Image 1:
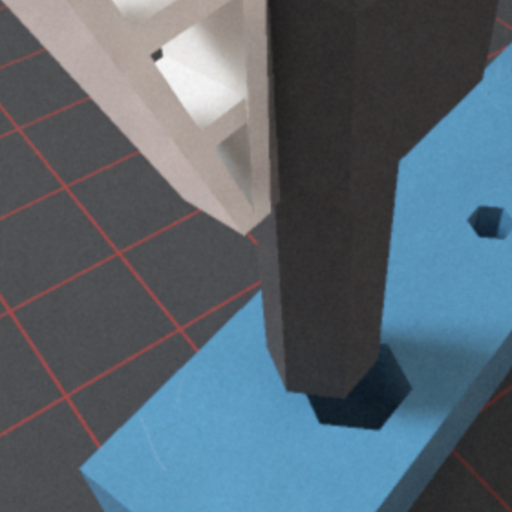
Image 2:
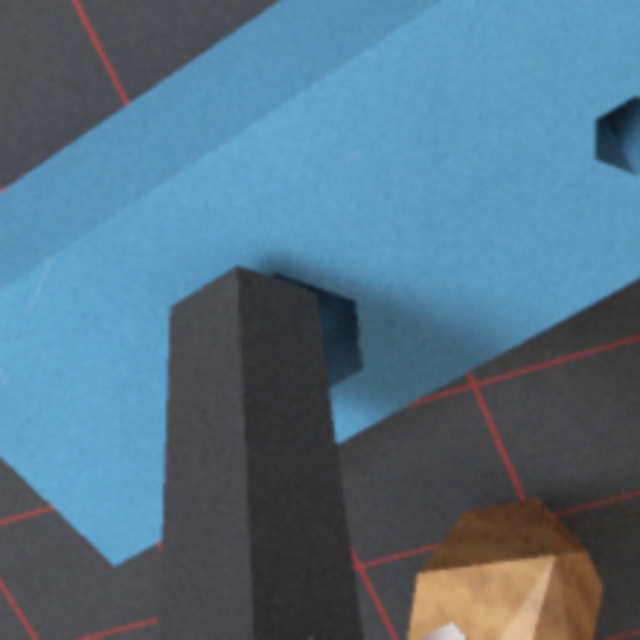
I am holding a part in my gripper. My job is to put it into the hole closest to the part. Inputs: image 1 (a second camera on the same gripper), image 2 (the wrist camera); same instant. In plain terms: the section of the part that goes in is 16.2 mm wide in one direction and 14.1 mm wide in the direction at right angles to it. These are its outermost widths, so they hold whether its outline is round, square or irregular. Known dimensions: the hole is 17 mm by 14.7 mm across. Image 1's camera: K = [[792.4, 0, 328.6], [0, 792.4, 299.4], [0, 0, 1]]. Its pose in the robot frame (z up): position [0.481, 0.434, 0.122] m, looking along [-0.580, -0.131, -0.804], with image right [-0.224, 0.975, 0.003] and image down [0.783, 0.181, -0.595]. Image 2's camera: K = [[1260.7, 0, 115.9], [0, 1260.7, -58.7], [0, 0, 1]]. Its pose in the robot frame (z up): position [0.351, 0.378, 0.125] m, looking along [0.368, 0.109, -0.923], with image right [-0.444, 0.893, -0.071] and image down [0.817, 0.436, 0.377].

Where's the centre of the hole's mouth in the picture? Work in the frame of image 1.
[354, 382]

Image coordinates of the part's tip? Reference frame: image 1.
[321, 357]

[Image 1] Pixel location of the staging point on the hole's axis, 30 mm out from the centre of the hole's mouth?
[362, 250]

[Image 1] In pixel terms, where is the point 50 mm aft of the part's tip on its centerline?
[323, 71]

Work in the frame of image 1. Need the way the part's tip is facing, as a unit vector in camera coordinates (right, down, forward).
[-0.01, 0.60, 0.80]

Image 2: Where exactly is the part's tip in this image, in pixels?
[247, 326]

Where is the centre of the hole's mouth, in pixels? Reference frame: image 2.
[285, 341]

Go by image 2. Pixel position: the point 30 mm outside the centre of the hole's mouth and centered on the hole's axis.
[305, 597]

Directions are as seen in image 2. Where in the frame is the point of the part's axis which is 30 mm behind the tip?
[261, 585]

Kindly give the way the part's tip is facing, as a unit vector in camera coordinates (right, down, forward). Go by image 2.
[0.06, -0.37, 0.93]

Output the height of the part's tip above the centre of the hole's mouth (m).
0.0026 m

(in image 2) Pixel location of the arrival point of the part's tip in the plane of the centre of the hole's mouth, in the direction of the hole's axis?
[246, 309]

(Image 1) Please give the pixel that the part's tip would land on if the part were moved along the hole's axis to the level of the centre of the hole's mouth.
[322, 366]

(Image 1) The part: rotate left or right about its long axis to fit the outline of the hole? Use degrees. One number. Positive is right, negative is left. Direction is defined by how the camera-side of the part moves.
0

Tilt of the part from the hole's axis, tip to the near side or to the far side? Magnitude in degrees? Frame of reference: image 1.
near side, 1°

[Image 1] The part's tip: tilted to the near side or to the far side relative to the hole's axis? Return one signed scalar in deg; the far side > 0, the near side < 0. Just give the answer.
-1

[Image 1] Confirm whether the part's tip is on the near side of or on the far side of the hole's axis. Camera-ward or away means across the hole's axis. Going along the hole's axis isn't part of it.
far side

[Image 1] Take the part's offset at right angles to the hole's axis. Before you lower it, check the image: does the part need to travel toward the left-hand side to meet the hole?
No

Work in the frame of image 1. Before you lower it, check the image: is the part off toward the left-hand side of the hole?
Yes

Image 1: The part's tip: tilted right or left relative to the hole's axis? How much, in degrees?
0°
